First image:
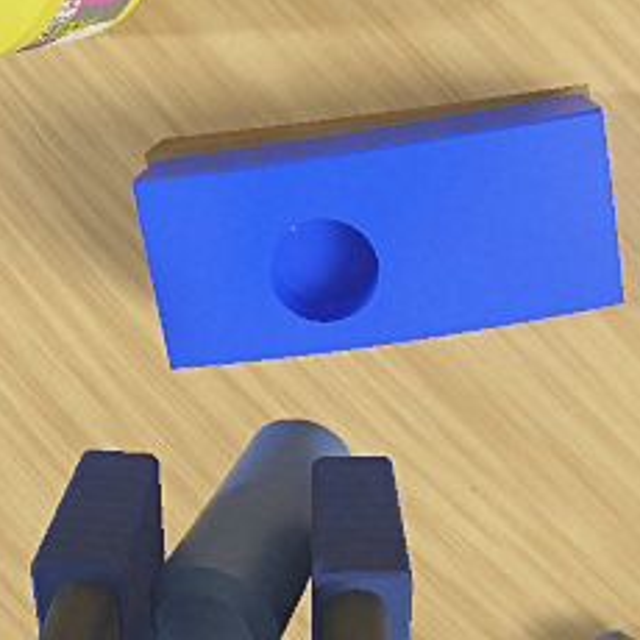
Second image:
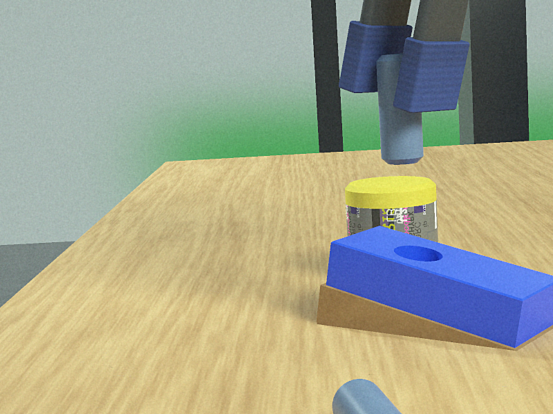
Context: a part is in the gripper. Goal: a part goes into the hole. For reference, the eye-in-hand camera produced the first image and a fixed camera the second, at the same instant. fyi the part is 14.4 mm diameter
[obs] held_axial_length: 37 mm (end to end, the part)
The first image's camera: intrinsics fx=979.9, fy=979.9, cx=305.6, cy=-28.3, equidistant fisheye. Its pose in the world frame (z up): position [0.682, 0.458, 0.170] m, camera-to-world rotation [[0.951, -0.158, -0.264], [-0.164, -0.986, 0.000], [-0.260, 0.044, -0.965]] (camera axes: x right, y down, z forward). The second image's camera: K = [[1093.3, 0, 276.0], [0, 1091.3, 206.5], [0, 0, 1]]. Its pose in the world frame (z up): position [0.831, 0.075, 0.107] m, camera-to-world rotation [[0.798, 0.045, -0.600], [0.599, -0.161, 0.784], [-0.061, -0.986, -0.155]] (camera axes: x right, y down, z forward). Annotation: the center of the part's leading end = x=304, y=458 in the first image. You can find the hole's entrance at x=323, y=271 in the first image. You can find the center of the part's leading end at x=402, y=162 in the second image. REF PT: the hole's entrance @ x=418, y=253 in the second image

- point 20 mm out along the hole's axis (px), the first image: x=316, y=315
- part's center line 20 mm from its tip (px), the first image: x=256, y=542
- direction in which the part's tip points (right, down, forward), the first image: [0.27, -0.05, 0.96]
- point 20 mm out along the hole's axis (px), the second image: x=425, y=199
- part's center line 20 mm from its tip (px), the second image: x=399, y=104
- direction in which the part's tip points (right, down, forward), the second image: [0.07, 0.99, 0.15]
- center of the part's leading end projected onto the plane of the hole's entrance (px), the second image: x=390, y=259
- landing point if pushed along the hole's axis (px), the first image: x=320, y=356
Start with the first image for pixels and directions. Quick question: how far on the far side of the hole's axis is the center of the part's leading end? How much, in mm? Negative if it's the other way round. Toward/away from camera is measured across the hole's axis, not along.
15
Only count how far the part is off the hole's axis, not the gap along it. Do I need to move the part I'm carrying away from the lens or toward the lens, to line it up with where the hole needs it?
I need to move it toward the lens.
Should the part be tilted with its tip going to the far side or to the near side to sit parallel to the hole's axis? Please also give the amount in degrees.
far side, 4°
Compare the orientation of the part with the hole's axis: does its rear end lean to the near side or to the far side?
far side
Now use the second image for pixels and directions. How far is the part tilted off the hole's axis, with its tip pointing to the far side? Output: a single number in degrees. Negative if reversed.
-5
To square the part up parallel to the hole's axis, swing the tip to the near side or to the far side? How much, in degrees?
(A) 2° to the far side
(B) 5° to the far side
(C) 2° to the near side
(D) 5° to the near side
B
